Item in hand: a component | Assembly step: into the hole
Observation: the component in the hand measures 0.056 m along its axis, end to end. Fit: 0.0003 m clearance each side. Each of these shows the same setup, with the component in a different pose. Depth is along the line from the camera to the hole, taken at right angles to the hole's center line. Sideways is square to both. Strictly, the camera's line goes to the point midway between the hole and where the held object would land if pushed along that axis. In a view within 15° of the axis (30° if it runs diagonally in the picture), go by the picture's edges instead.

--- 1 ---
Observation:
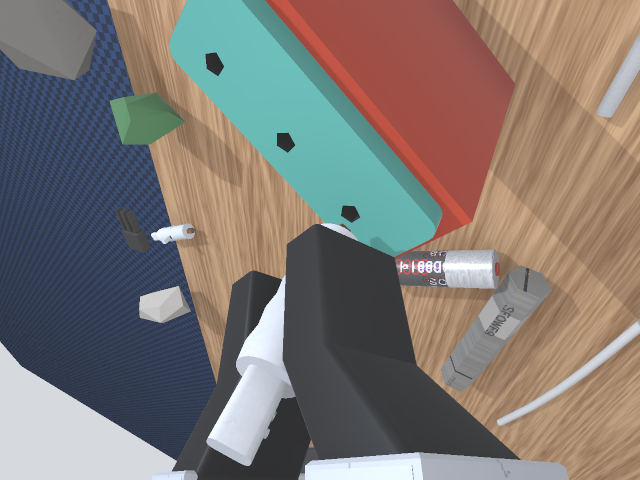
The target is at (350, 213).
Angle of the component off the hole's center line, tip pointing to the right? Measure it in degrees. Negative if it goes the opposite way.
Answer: -5
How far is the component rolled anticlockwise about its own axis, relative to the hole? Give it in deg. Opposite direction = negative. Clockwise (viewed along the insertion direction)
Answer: 22
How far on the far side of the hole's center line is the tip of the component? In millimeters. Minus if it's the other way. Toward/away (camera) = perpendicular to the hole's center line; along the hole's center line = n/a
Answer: 1.4

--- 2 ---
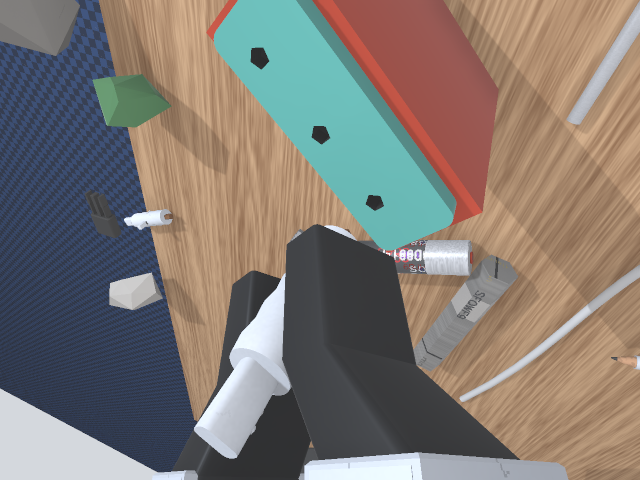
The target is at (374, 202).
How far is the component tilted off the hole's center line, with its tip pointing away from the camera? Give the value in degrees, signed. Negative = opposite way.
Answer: 1
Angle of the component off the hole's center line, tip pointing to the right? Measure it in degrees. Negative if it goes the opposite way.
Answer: 2
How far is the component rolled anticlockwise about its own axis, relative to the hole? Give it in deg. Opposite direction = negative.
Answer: 6
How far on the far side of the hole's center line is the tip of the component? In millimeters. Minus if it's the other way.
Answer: -0.1

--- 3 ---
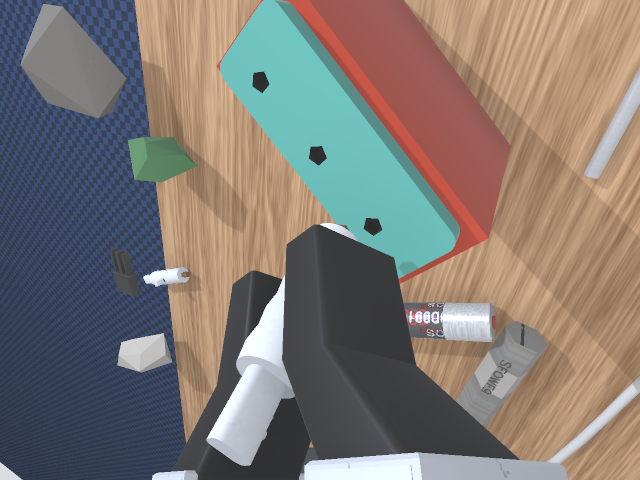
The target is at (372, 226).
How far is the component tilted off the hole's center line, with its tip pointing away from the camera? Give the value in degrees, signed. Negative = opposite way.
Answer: -7
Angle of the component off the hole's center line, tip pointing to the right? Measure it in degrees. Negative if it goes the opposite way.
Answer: -11
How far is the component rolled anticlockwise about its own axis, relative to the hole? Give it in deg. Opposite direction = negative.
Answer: 0

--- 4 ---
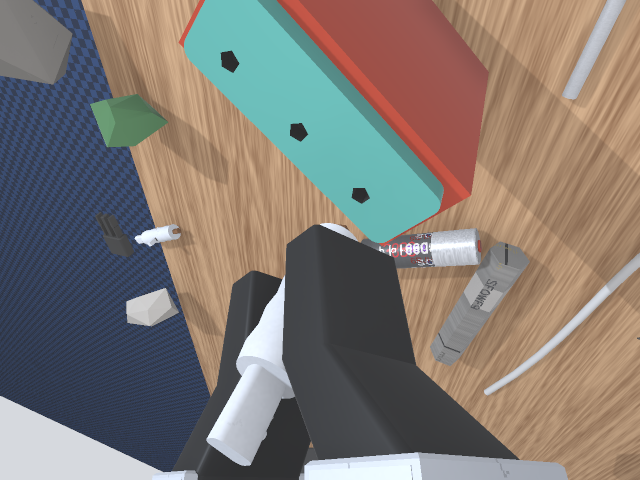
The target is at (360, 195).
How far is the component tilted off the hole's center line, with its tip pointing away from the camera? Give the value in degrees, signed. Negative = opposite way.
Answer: 0
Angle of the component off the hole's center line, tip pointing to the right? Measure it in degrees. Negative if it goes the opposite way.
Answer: 0
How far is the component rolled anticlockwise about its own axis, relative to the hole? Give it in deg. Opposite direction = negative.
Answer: 0
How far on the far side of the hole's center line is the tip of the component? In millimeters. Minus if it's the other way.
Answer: 0.0

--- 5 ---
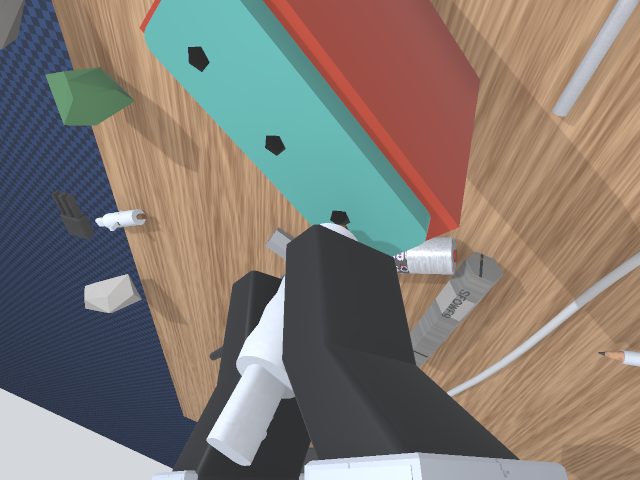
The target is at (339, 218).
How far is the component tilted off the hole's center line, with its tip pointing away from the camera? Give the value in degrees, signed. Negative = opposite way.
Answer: 1
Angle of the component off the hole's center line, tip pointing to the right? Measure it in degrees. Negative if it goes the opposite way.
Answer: 1
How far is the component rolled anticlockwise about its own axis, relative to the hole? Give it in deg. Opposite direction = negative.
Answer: 6
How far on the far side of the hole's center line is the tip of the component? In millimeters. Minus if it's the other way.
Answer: 1.0

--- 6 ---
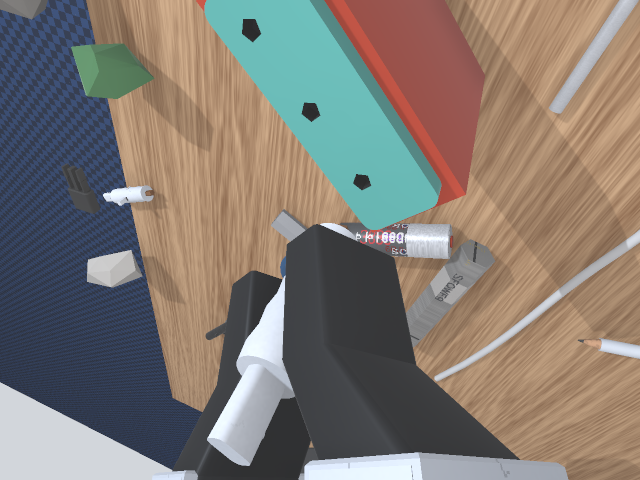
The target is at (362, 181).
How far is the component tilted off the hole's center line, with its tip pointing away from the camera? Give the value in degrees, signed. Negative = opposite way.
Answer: 0
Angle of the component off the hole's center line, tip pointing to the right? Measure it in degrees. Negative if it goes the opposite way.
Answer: 0
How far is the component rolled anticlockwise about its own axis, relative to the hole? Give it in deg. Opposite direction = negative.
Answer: -1
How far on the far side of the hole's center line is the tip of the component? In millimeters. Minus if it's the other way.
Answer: 0.9

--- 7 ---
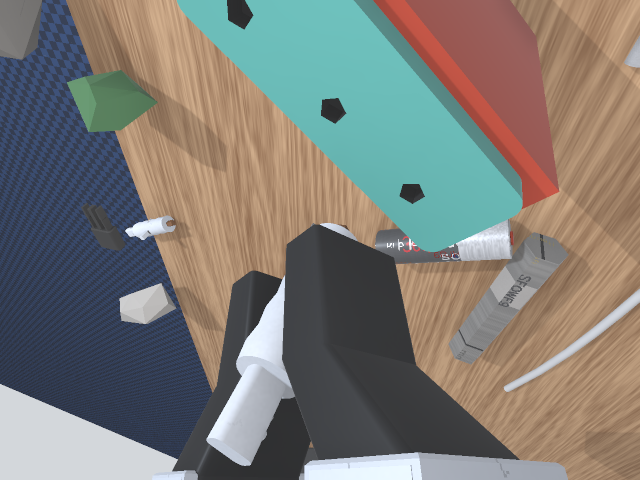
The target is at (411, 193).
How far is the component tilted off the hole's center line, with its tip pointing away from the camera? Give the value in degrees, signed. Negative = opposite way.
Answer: 2
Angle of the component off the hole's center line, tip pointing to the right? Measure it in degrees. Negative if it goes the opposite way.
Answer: 2
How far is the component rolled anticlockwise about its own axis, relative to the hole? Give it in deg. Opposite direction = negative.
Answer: 1
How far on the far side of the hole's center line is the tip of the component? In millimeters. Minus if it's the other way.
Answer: 17.4
